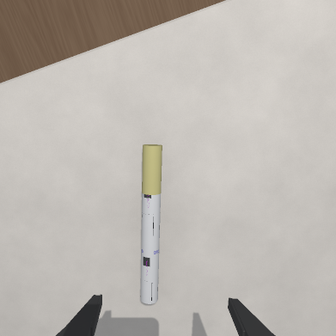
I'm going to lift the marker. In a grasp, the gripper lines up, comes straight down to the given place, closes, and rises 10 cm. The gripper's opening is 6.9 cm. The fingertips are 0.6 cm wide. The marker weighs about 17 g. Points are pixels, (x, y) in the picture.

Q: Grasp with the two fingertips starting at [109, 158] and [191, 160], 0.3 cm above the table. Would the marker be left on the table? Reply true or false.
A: false
